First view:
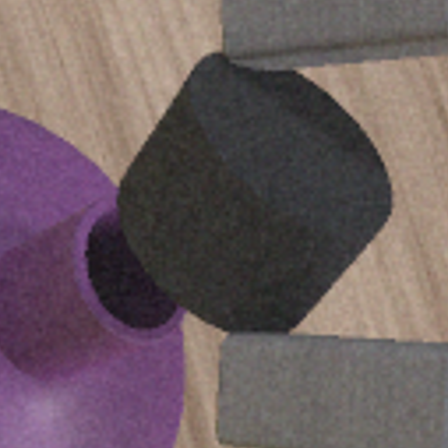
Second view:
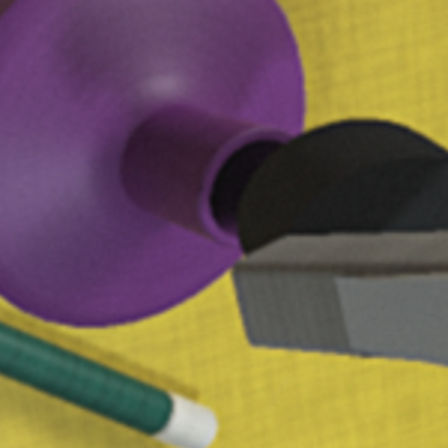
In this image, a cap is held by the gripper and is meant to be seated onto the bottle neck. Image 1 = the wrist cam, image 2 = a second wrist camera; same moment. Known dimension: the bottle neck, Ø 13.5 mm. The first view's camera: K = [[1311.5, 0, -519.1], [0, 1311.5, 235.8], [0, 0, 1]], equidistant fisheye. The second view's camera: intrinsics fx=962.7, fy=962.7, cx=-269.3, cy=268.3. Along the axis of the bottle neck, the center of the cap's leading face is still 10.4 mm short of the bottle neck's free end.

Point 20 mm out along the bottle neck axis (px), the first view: (290, 190)
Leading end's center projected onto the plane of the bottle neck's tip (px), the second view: (266, 186)
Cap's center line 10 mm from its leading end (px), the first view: (279, 159)
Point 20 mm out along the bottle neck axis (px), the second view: (415, 244)
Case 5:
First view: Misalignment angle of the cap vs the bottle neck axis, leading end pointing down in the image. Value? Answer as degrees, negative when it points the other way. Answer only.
+21.1
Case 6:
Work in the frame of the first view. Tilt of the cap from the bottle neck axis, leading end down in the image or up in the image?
Down
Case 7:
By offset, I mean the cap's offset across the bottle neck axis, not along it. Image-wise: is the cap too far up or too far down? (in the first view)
Too far down
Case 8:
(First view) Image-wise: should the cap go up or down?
Up
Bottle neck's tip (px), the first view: (135, 267)
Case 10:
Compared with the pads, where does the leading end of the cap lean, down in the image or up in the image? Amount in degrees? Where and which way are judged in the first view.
39.5° down
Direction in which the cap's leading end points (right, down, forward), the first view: [-0.14, 0.64, 0.76]
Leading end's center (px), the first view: (214, 244)
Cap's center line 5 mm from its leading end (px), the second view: (363, 231)
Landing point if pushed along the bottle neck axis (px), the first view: (138, 280)
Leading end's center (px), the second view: (342, 211)
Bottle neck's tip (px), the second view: (256, 189)
